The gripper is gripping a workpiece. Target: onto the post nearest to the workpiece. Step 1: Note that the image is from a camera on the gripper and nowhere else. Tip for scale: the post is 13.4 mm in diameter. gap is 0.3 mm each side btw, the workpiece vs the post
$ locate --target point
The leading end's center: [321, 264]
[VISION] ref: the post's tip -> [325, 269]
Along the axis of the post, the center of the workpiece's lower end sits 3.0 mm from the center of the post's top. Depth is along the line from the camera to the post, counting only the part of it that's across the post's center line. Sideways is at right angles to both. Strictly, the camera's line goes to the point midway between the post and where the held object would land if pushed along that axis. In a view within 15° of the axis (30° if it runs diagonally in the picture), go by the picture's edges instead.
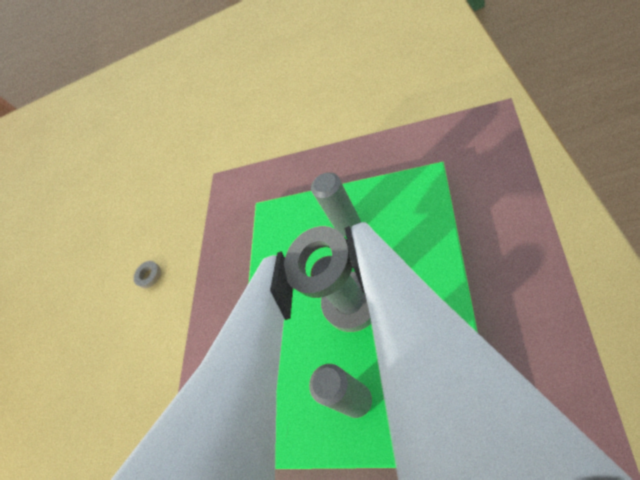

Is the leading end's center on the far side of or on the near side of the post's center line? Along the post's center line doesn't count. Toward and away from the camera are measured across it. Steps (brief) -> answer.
Leading end at [321, 264], post at [325, 269]
Gap along the axis ≈ 3.0 mm
Pushed straight on, it lands at [324, 267]
Its miss has a component of 1.6 px to the far side
Scale that way ≈ 2.25 px/mm
Offset = 1.6 / 2.25 = 0.7 mm
Answer: Far side
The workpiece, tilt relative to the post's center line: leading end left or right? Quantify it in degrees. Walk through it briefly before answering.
Leading end at [321, 264]
10 mm back along its center line: [308, 253]
If it were straight, that would be at [312, 252]
The difference has a component of 3.5 px left
At about 2.83 px/mm, that's 3.5 / 2.83 = 1.2 mm
Its tail end leans asin(1.2 / 10) = 7° that way, so its leading end points right
Answer: Right, 7°
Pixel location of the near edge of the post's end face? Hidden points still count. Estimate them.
[332, 278]
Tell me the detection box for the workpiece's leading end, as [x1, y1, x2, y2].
[291, 233, 354, 298]
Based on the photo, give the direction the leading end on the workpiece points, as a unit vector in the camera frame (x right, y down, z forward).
[0.46, 0.42, 0.78]
